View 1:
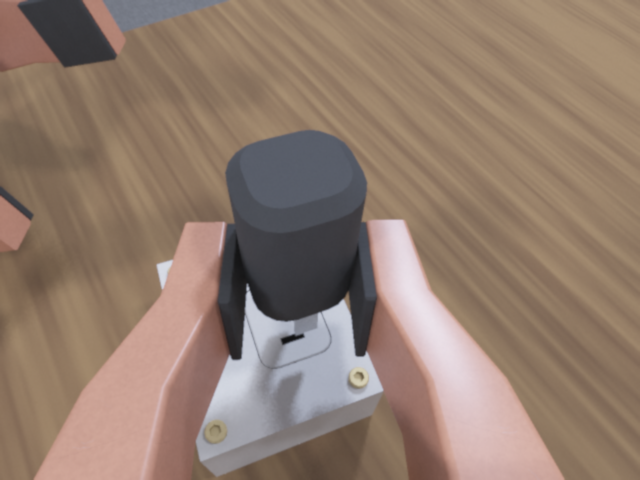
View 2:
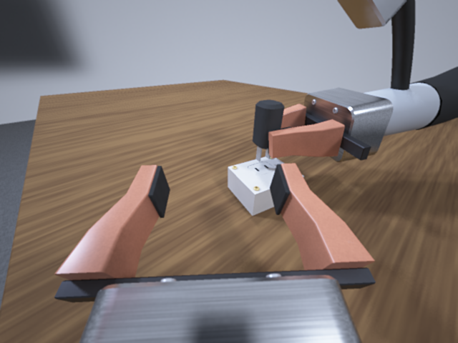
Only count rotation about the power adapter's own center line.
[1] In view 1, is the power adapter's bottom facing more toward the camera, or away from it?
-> away
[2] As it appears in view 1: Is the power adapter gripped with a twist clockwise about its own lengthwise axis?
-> no
